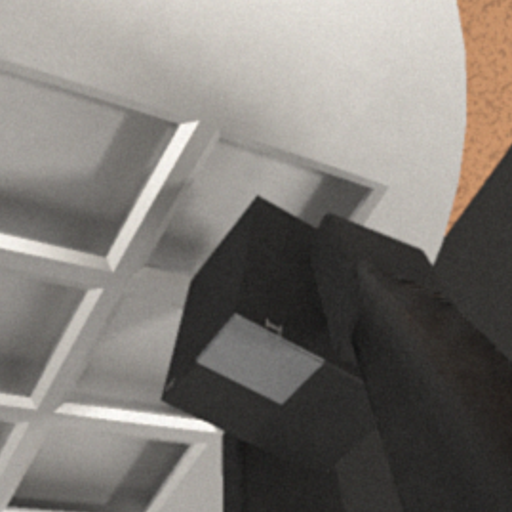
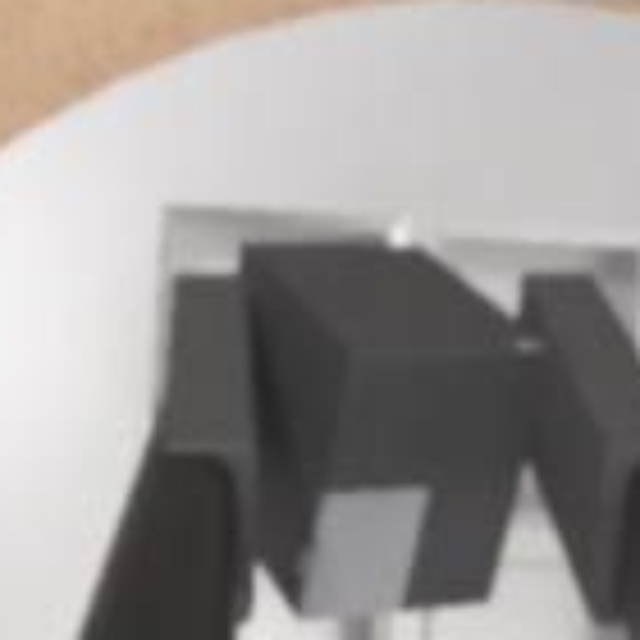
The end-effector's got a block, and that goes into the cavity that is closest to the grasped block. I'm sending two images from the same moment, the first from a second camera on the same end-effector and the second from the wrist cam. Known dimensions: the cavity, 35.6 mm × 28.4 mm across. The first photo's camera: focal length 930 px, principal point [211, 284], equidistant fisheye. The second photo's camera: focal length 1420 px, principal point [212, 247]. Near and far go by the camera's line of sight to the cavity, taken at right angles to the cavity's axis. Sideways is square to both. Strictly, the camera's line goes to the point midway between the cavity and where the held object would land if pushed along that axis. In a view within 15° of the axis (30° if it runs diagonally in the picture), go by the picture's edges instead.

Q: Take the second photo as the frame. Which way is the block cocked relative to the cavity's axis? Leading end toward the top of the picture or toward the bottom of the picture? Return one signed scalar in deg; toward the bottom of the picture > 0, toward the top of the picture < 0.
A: -24

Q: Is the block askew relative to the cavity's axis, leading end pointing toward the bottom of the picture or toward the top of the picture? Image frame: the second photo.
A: up

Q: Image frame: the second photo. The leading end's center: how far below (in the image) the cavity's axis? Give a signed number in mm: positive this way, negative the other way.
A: -1.1

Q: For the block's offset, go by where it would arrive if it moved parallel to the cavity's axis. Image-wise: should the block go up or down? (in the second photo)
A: Down

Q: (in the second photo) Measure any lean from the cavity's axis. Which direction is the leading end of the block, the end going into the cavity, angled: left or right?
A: left

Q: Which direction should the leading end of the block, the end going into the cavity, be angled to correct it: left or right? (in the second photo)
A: right

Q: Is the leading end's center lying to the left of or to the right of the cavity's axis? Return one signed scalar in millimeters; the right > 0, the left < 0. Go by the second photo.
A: 0.0

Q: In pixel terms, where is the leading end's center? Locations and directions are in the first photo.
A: [296, 279]

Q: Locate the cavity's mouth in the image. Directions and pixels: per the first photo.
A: [264, 229]

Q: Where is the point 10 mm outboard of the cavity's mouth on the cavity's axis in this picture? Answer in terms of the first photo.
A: [284, 264]

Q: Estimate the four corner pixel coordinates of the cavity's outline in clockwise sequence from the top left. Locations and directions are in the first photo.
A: [221, 140], [376, 192], [298, 304], [145, 269]

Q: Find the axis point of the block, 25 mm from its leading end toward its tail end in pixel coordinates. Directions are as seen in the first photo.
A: [284, 384]

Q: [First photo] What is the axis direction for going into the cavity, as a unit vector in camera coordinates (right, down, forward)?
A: [-0.31, -0.64, 0.70]

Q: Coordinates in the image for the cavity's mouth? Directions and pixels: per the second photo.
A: [279, 366]

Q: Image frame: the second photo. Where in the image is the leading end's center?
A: [308, 360]

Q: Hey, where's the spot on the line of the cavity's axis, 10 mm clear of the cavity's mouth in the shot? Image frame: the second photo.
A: [300, 368]

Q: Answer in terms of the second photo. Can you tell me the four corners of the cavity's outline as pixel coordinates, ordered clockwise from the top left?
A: [175, 219], [392, 232], [382, 510], [162, 505]

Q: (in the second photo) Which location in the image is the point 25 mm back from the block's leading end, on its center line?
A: [409, 468]

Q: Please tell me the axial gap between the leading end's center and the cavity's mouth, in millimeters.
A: 13.6 mm

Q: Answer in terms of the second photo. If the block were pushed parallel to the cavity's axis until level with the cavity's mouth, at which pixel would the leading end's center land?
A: [280, 357]

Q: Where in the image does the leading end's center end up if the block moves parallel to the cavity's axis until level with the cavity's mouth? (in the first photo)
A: [268, 231]

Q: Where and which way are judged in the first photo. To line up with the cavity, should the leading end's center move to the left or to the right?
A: left

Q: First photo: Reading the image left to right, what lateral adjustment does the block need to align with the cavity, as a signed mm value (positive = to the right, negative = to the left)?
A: -0.6 mm
